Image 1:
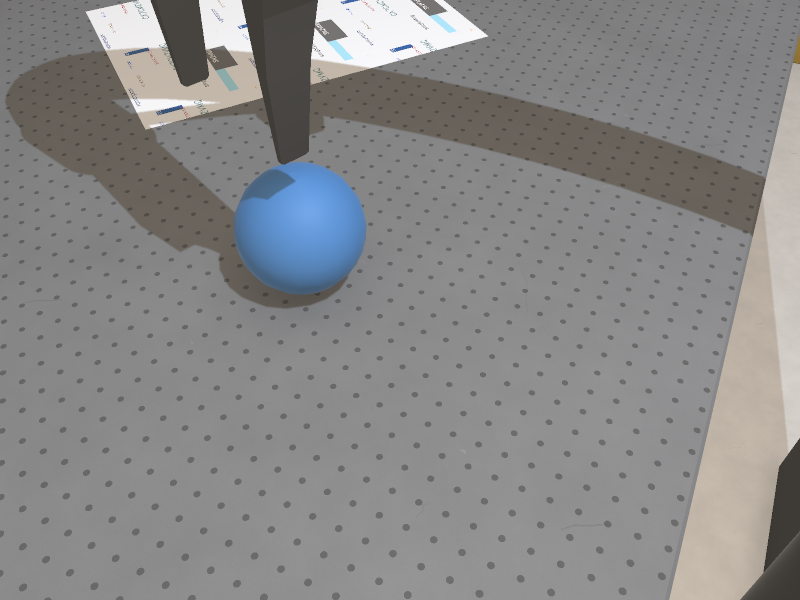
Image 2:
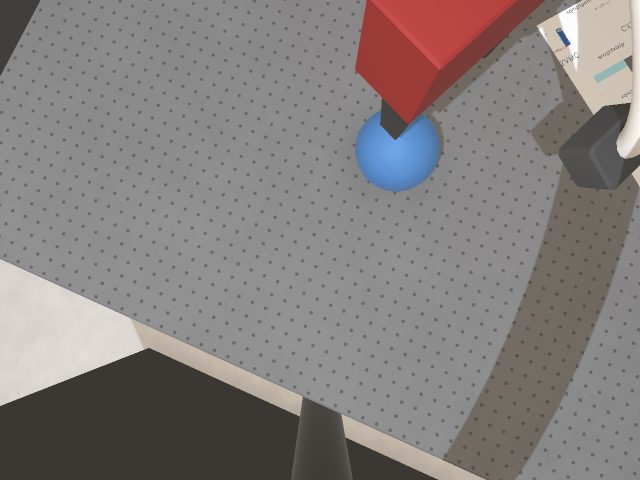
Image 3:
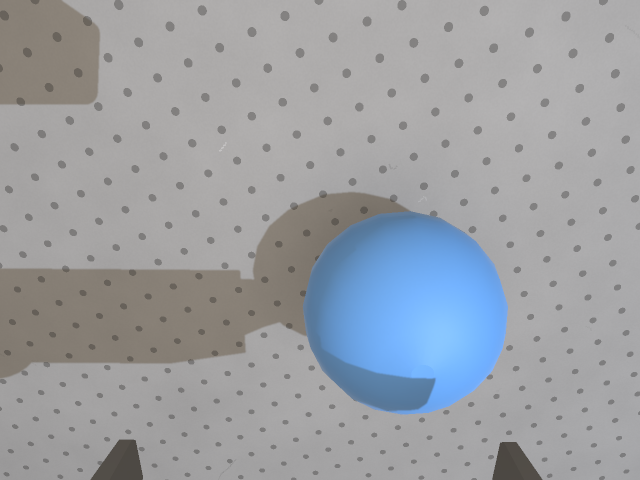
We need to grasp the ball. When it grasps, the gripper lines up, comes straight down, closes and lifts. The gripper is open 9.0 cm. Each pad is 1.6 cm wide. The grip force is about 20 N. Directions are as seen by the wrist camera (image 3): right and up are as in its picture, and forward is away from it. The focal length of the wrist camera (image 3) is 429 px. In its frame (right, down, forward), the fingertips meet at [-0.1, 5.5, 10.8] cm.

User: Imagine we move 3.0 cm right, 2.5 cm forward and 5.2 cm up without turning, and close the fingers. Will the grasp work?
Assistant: No.

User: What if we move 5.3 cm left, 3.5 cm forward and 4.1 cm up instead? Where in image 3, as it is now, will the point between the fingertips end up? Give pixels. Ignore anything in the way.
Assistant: [160, 282]
